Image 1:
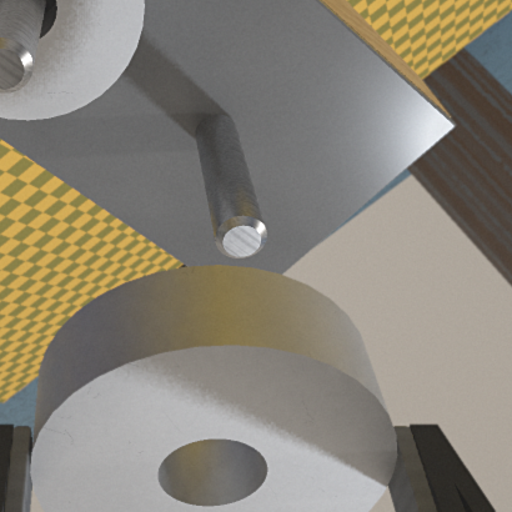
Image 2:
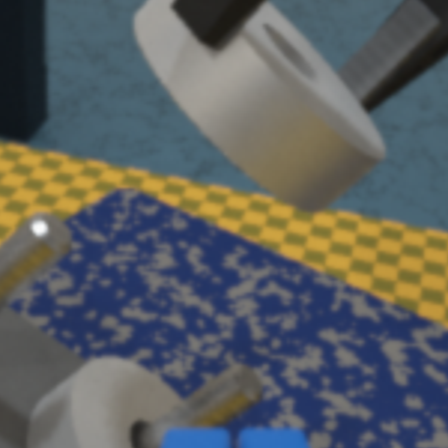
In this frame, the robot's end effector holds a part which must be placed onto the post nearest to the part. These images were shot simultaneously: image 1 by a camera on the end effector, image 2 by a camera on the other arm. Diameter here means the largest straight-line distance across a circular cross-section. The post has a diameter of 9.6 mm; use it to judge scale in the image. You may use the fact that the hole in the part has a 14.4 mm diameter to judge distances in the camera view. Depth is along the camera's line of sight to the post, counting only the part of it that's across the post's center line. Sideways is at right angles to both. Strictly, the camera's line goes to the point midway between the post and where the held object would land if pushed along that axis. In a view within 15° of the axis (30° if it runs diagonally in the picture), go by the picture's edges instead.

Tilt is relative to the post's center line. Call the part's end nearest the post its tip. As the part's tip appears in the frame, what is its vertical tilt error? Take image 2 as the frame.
Tip tilted down

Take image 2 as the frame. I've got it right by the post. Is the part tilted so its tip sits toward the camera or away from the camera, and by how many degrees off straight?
Tip toward the camera, 1.5°

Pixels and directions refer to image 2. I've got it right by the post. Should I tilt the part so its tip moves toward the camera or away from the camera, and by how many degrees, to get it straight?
Tip away from the camera, 1.5°

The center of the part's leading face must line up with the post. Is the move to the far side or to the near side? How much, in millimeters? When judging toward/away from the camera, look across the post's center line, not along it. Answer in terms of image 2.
Near side, 9.5 mm
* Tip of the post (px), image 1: (242, 241)
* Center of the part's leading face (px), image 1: (202, 389)
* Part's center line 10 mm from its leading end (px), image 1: (209, 446)
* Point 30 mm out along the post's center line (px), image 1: (269, 355)
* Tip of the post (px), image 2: (57, 228)
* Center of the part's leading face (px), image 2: (233, 111)
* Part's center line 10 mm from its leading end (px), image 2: (274, 72)
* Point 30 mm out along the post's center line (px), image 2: (173, 124)
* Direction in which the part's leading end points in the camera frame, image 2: [-0.69, 0.62, 0.37]
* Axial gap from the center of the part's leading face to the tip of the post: 36.8 mm
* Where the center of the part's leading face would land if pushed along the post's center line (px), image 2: (93, 233)
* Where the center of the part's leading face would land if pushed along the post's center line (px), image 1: (182, 242)

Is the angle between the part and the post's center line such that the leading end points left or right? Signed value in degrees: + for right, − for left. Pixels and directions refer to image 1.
0.5
